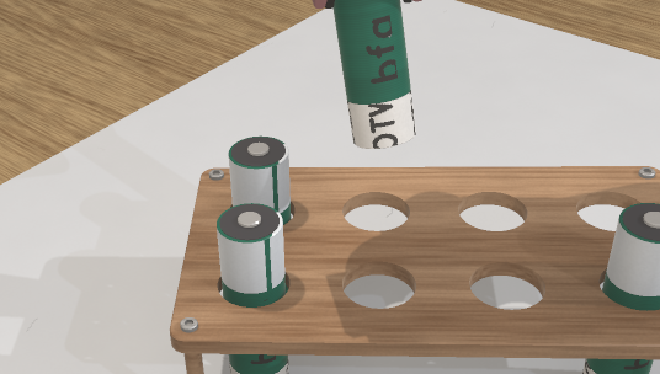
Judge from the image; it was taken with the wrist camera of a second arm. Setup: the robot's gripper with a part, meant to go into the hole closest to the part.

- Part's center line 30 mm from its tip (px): [370, 36]
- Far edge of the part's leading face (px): [386, 128]

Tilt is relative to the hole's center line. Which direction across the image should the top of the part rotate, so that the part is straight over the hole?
Right

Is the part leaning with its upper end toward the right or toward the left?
Its upper end is leaning toward the left.
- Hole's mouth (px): [376, 211]

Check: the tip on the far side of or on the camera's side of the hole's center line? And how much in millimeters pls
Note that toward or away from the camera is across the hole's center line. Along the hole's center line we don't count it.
Camera's side, 3.7 mm
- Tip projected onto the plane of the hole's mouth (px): [381, 218]
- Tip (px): [384, 138]

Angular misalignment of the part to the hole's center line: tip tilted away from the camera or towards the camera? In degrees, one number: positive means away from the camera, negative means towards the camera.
-12.3
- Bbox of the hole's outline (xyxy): [342, 192, 409, 230]
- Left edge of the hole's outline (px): [342, 210]
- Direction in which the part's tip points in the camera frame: [0.19, 0.88, 0.44]
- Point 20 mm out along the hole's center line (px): [378, 156]
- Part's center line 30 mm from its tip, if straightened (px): [388, 42]
